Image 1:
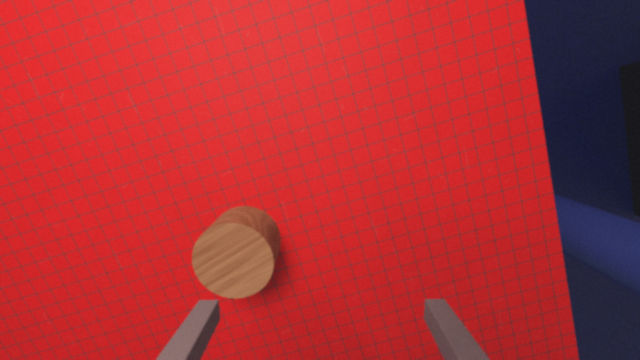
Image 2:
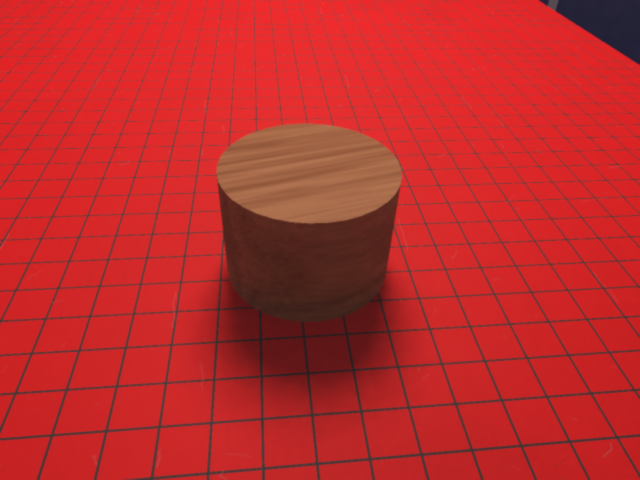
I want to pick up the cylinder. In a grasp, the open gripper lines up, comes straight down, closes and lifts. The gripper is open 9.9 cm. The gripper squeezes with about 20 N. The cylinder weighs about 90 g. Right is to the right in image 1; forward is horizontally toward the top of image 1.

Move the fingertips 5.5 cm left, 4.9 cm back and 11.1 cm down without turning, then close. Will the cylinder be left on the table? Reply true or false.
true
